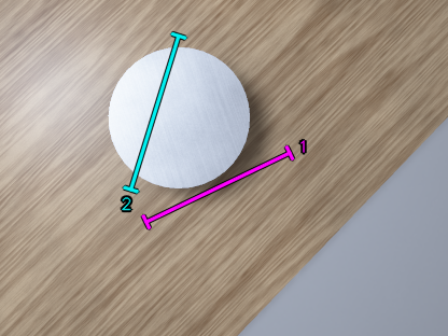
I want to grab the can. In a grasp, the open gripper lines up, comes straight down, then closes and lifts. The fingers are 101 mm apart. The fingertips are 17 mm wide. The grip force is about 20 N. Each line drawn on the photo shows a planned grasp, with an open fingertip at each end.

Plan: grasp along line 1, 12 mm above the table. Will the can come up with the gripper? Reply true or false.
false
